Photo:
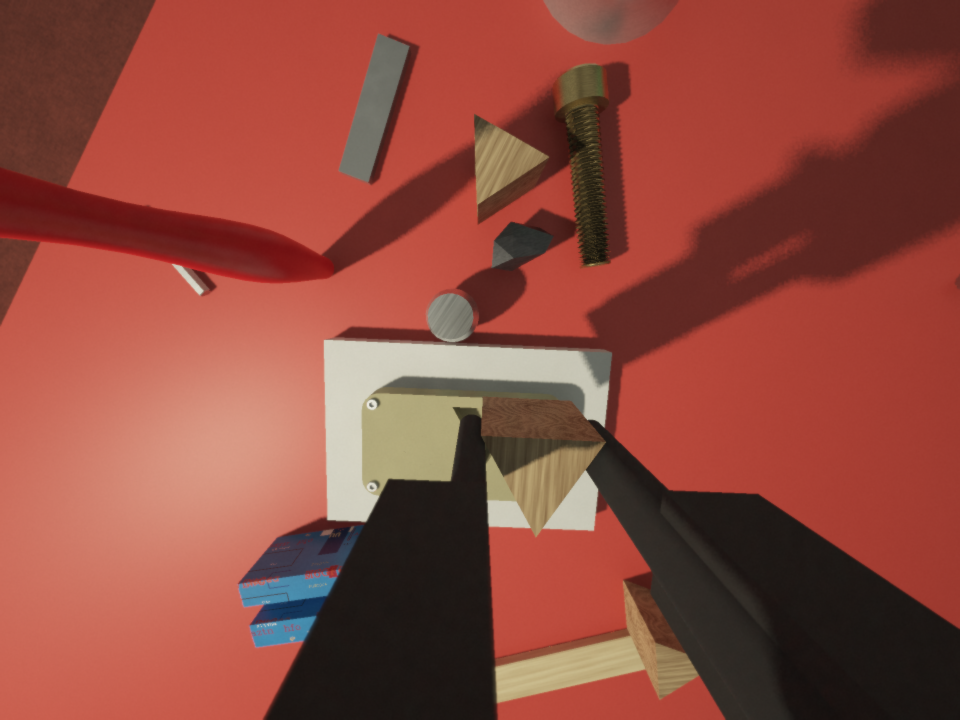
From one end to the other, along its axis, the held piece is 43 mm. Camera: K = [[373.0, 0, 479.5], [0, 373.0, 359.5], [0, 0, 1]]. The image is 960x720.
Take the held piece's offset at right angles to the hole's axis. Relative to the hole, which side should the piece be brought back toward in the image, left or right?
Left

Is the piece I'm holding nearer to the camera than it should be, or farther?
It's nearer than it should be.

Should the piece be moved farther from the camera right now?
Yes
